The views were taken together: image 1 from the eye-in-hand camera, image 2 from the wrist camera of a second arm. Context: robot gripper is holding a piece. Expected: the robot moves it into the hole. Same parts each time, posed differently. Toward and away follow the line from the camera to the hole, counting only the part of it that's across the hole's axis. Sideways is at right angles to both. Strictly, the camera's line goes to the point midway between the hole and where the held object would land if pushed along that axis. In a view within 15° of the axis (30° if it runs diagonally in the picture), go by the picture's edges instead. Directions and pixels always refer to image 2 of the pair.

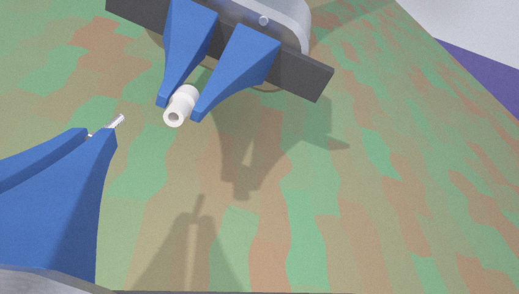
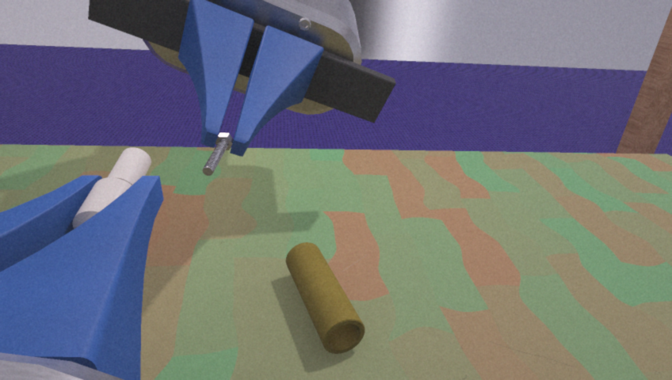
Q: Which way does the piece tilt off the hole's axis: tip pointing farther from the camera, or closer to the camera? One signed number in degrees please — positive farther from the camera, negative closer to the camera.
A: -2.3
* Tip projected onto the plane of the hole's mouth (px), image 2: [205, 176]

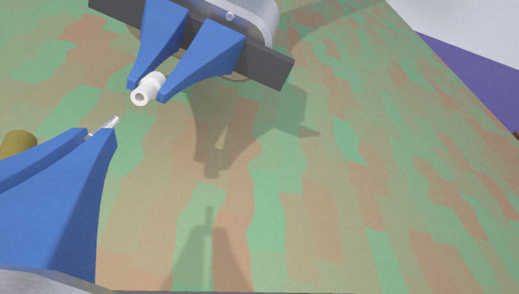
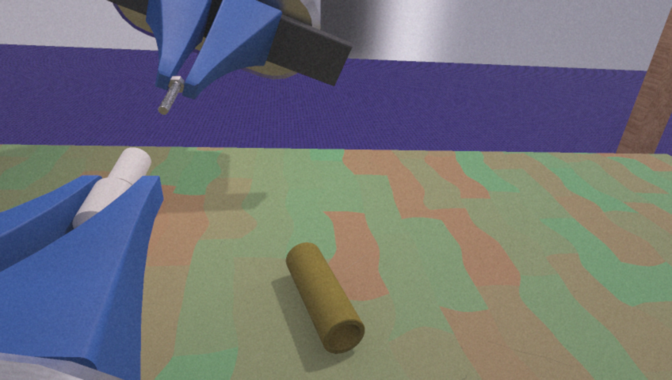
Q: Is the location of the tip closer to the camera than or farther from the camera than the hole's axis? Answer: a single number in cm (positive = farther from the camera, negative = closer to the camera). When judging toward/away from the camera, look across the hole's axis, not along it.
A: 0.0
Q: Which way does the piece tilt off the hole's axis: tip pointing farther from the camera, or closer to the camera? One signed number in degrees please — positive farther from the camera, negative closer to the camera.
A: 0.0
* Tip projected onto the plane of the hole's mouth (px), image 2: [136, 159]

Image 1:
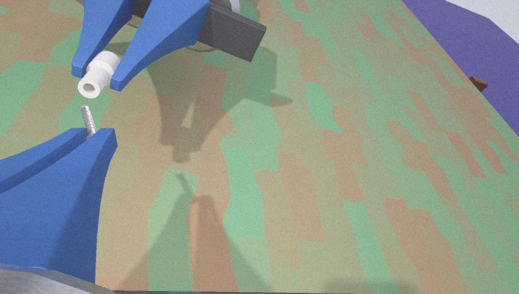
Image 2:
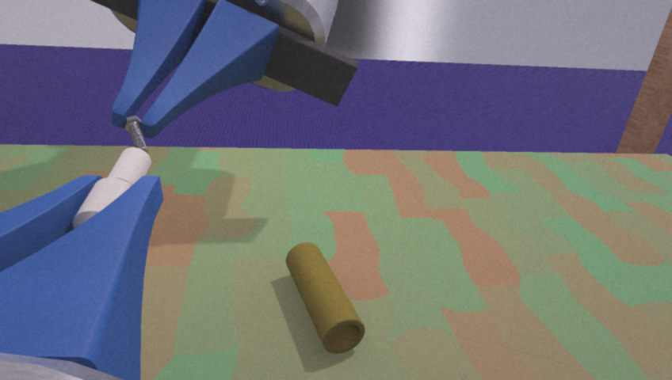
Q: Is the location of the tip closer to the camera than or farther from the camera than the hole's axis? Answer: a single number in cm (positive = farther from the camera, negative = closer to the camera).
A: +0.4
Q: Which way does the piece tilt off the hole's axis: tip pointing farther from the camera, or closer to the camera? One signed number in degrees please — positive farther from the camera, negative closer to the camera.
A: -17.3
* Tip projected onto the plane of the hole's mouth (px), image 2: [133, 169]

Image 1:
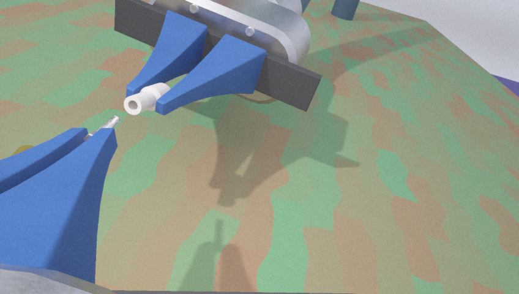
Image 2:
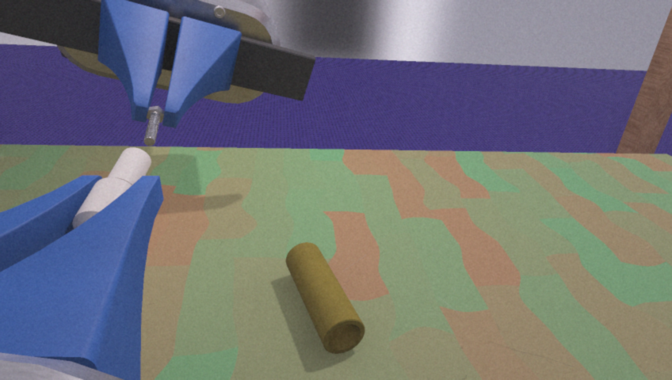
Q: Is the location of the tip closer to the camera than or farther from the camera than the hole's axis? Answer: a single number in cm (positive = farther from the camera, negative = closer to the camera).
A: +0.2
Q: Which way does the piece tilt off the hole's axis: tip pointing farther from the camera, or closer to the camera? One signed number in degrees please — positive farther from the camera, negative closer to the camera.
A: -9.5
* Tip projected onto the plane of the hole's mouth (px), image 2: [136, 166]
